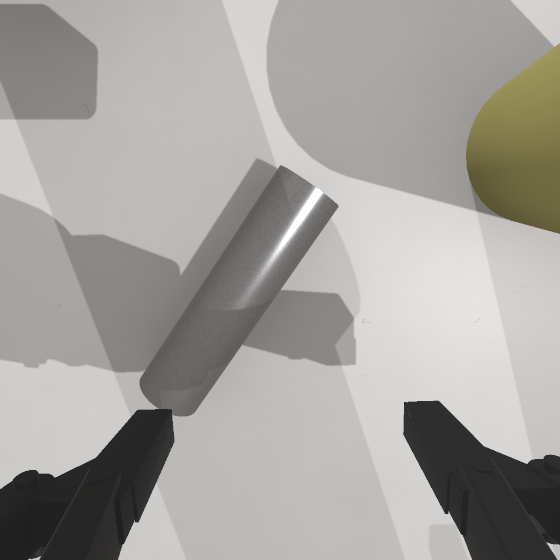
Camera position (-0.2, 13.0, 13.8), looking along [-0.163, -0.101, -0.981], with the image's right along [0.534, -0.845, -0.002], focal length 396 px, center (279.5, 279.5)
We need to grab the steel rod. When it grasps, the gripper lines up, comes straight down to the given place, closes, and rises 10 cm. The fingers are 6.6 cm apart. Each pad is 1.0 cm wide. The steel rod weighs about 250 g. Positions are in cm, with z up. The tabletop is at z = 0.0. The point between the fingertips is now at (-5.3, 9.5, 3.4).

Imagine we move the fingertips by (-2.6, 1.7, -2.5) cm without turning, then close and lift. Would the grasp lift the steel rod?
No
